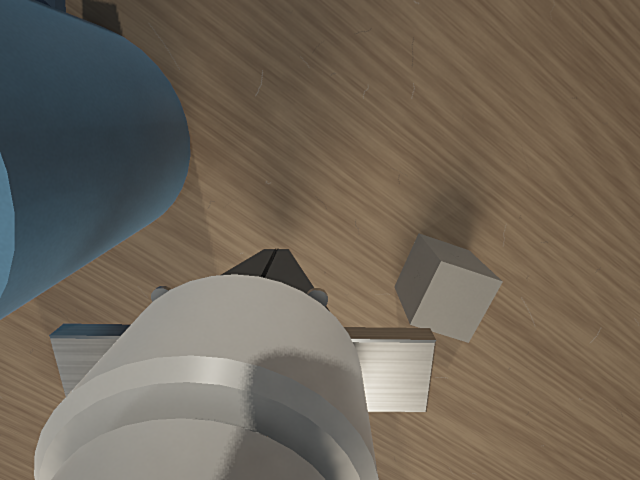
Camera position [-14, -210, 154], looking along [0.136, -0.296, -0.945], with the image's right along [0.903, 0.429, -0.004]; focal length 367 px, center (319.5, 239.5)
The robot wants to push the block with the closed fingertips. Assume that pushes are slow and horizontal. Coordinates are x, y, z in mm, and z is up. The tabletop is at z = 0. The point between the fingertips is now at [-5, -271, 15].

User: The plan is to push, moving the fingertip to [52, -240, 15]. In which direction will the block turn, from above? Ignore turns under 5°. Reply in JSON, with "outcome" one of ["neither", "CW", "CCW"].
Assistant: {"outcome": "CW"}

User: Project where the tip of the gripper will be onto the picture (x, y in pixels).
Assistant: [433, 256]

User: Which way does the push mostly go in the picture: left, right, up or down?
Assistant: right

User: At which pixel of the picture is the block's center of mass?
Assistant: [442, 284]

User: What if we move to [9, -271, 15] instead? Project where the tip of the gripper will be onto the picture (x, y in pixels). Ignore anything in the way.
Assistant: [307, 278]
